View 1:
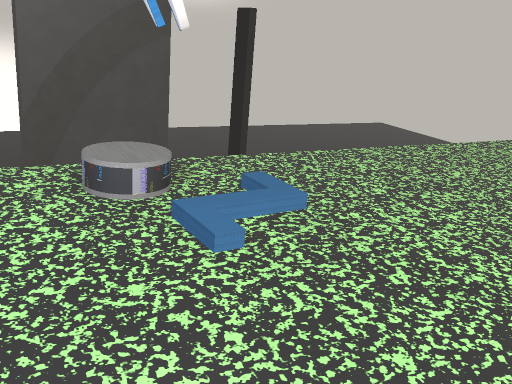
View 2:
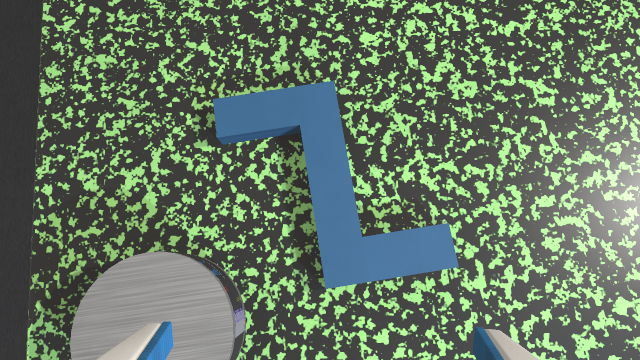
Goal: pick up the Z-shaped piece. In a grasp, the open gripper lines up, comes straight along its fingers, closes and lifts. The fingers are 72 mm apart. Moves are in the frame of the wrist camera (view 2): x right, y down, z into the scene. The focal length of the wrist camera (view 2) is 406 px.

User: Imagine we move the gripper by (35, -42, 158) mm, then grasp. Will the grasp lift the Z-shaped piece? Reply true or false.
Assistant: false

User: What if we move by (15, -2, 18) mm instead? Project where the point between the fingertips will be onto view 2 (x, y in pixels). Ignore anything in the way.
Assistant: (376, 302)

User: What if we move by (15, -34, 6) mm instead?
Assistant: (379, 194)

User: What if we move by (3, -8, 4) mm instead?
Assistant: (334, 297)

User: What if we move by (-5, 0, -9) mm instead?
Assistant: (301, 351)

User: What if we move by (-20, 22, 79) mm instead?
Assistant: (274, 316)

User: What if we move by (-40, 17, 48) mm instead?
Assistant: (209, 331)

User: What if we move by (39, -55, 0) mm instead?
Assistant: (484, 105)

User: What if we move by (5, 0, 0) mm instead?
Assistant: (344, 335)
